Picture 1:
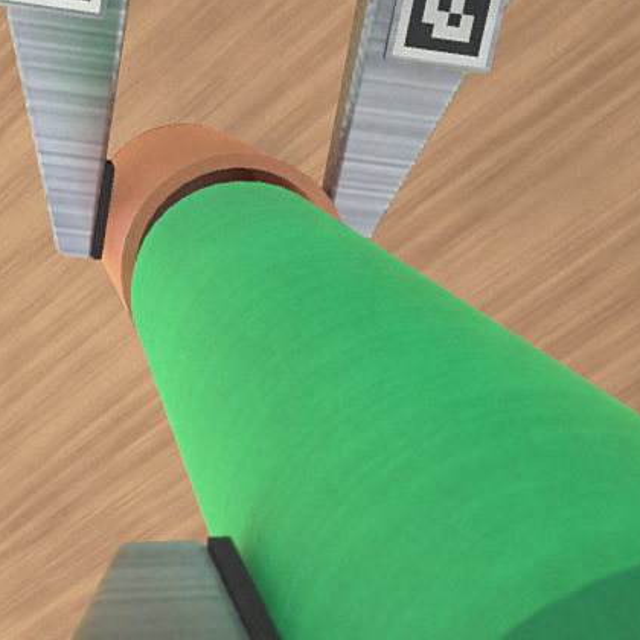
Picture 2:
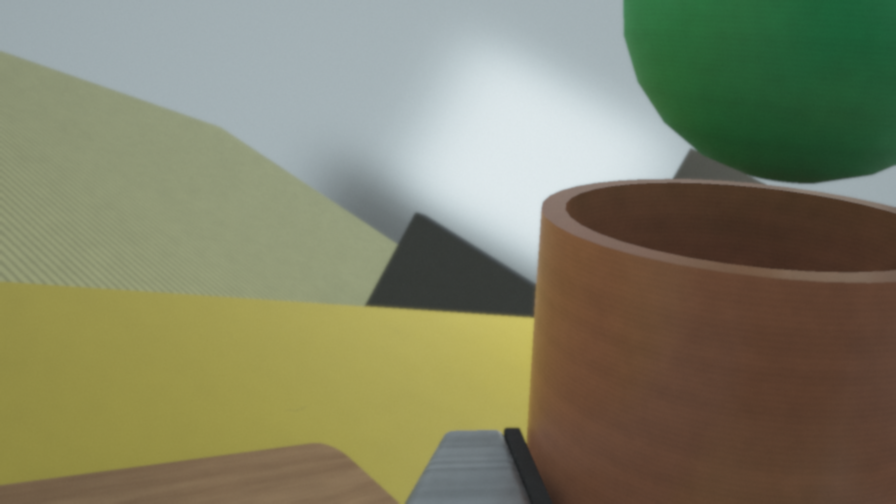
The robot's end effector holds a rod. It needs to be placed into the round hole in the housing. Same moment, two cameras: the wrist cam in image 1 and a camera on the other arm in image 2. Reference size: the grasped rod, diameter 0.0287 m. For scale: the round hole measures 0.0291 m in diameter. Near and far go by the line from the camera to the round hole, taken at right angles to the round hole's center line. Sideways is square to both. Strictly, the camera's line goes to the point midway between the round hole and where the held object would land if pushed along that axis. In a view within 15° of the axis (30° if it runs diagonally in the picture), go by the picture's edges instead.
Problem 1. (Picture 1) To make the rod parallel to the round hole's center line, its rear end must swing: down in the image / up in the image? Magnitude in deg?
0 degrees

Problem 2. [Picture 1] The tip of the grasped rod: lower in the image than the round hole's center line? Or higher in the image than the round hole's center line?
higher

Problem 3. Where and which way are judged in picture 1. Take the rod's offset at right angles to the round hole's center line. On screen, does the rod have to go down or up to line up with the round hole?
Down

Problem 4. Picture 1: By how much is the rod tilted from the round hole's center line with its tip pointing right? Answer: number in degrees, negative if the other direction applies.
2
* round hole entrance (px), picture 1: [236, 269]
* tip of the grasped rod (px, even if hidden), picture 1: [224, 270]
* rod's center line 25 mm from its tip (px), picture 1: [259, 314]
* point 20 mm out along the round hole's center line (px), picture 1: [270, 302]
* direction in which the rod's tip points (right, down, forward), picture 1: [-0.07, -0.19, 0.98]
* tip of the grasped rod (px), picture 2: [781, 176]
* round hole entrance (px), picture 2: [744, 217]
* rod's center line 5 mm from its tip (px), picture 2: [793, 114]
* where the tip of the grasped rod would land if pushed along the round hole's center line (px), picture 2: [775, 218]
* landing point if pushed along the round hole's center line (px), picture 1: [219, 264]
